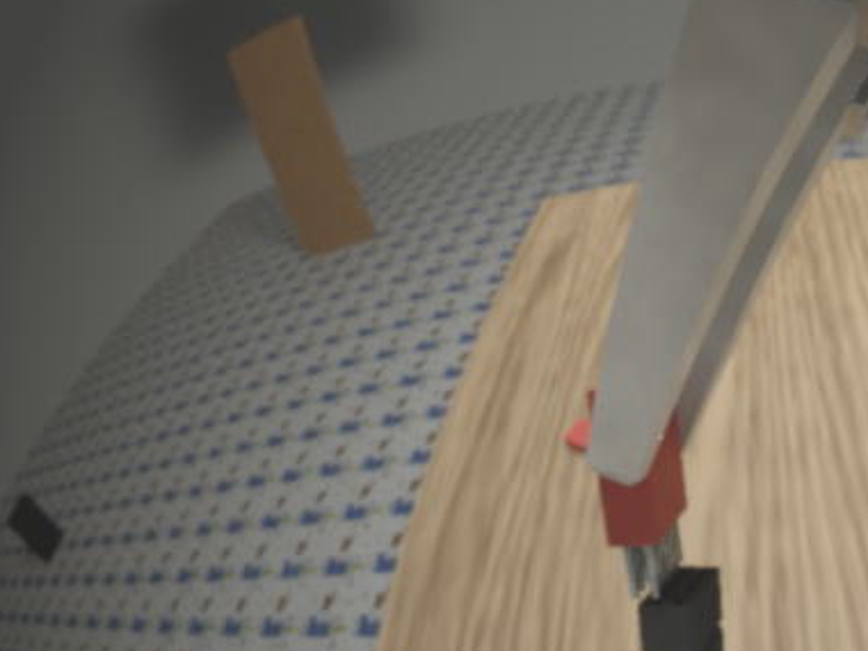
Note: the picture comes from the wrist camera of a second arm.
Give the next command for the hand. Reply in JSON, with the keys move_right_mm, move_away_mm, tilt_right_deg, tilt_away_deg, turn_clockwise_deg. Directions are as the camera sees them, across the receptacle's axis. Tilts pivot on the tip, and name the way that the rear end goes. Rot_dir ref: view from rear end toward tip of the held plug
{"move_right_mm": 3.7, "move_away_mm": -1.5, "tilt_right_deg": 5, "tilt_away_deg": 2, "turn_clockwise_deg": 4}

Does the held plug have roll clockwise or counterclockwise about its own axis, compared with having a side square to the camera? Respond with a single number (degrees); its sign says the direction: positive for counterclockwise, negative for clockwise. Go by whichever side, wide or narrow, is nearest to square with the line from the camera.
-16.9

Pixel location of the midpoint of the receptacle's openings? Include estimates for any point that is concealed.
[682, 584]

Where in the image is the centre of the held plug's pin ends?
[659, 578]

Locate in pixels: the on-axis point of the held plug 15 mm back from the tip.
[646, 491]

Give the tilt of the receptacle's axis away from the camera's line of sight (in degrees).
72.2 degrees

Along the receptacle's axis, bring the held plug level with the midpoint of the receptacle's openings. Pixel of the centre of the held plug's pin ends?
[659, 582]

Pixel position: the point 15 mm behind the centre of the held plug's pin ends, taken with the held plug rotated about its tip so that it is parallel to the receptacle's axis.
[654, 490]

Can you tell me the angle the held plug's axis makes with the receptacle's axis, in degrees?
5.4 degrees
